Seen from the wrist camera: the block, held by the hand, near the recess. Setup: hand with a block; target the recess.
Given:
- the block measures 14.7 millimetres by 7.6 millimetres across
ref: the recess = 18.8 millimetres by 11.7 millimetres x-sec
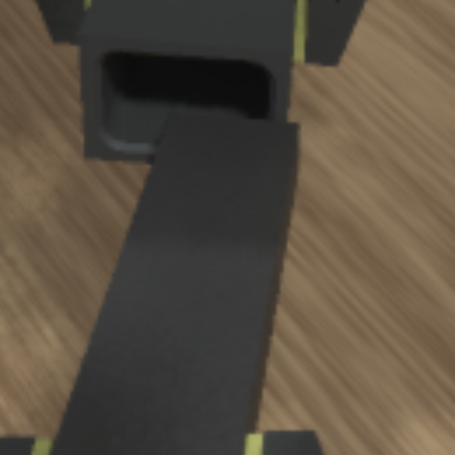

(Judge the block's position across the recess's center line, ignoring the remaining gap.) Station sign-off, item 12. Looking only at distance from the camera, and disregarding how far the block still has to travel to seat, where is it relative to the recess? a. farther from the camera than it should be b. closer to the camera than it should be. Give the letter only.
a

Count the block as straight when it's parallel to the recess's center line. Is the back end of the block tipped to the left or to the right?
left

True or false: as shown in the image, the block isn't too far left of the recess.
True

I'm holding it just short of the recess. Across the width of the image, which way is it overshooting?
To the right.

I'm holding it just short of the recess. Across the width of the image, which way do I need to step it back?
To the left.
